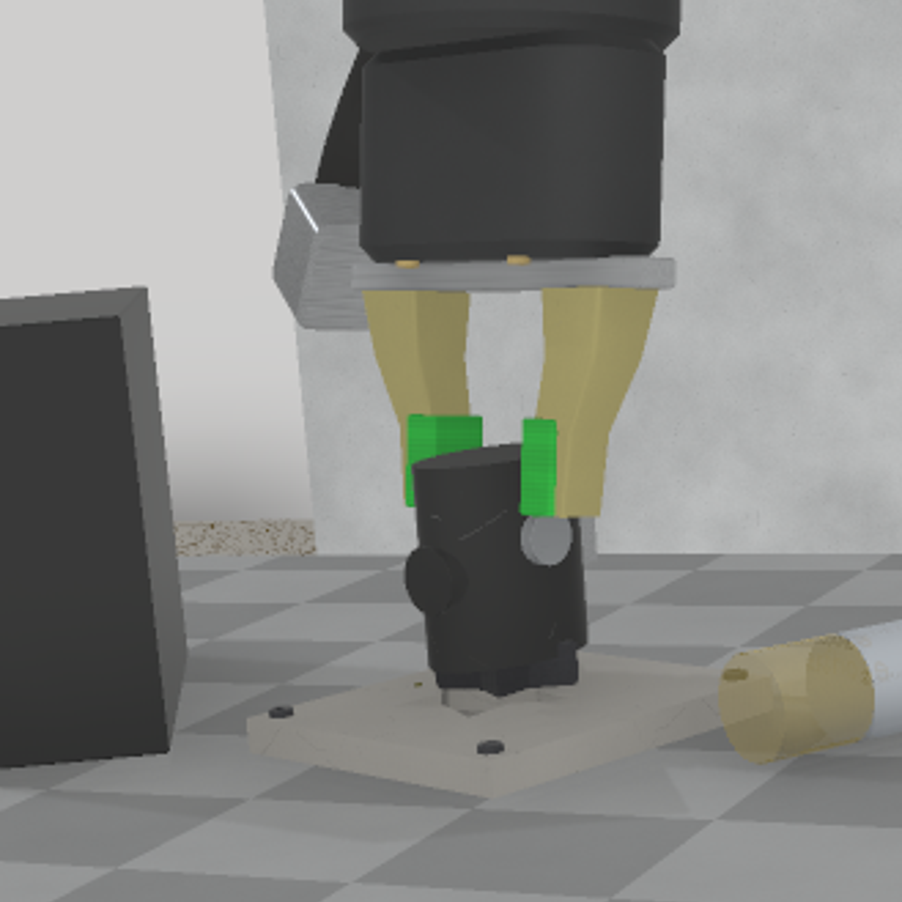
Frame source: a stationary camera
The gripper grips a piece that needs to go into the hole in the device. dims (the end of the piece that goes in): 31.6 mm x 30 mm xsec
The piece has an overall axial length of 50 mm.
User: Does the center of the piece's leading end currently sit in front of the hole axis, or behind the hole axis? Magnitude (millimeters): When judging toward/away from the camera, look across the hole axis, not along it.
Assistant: Can't tell exactly from this view: somewhere between 1 mm in front and 11 mm behind. A closer look or another angle would help.
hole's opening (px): [485, 695]
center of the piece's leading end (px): [511, 682]
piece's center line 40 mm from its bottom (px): [497, 499]
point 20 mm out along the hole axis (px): [478, 604]
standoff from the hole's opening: 1 mm
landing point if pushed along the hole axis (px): [512, 687]
